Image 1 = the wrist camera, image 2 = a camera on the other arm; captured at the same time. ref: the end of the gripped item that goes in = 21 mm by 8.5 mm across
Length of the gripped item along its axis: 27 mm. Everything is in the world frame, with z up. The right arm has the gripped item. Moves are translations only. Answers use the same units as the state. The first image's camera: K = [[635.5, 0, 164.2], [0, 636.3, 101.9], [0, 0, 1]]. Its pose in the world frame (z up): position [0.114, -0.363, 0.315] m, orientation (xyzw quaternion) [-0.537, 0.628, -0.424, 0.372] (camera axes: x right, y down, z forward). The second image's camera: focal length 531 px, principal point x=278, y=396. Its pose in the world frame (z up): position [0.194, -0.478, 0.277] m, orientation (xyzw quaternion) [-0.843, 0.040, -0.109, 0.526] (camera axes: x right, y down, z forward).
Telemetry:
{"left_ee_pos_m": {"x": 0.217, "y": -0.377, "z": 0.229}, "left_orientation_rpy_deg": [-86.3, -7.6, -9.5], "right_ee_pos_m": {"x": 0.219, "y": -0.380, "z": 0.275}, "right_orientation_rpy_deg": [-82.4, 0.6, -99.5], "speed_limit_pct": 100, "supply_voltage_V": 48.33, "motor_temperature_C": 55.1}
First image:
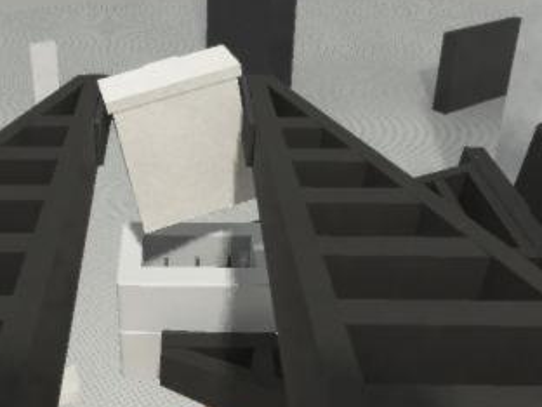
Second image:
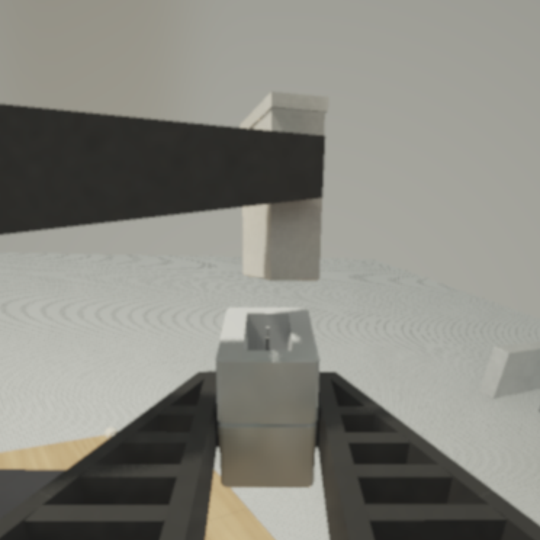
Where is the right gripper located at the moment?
{"x": 0.219, "y": -0.380, "z": 0.275}
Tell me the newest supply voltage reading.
48.33 V
